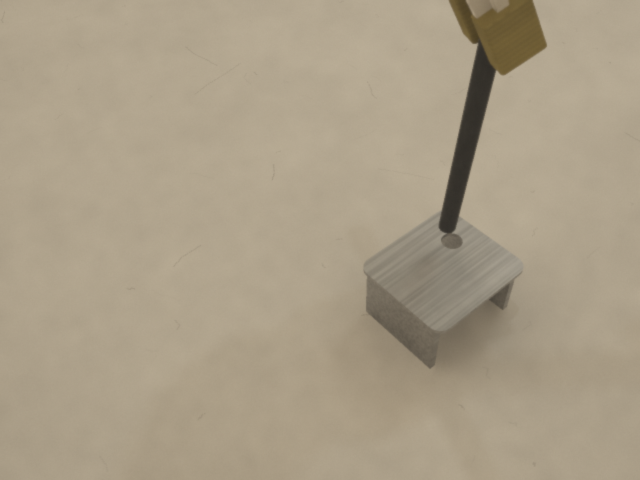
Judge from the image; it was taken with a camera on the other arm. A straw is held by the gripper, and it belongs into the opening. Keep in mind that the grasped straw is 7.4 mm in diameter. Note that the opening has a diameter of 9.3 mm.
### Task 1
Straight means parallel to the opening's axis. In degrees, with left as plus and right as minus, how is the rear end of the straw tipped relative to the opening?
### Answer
-2.7°
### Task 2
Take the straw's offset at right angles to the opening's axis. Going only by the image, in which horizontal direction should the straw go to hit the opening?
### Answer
Rightward
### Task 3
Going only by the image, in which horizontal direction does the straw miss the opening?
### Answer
Leftward
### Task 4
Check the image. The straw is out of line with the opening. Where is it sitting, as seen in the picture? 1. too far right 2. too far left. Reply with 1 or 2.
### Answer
2
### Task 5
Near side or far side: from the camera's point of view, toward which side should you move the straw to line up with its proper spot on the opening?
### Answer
Far side
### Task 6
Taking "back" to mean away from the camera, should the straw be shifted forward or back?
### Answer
back
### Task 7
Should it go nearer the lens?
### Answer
No
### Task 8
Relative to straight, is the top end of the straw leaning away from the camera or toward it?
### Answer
It leans 8.1 degrees toward the camera.
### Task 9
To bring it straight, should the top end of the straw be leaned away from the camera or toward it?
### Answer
Lean it 8.1 degrees away from the camera.
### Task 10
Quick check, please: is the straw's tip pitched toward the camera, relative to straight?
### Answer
No
